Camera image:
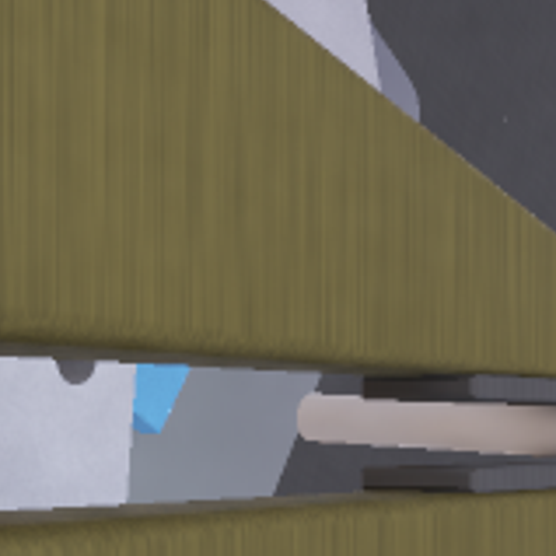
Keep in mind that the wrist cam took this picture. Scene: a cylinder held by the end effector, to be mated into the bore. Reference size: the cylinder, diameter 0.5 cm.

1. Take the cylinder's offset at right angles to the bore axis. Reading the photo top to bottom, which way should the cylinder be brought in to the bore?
Toward the top

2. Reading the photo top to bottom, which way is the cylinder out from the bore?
Toward the bottom

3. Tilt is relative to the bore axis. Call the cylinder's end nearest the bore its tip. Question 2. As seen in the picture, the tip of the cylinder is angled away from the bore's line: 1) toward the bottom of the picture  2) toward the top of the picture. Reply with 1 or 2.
2

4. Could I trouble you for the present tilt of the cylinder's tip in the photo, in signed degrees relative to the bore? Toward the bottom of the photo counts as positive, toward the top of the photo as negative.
-2°
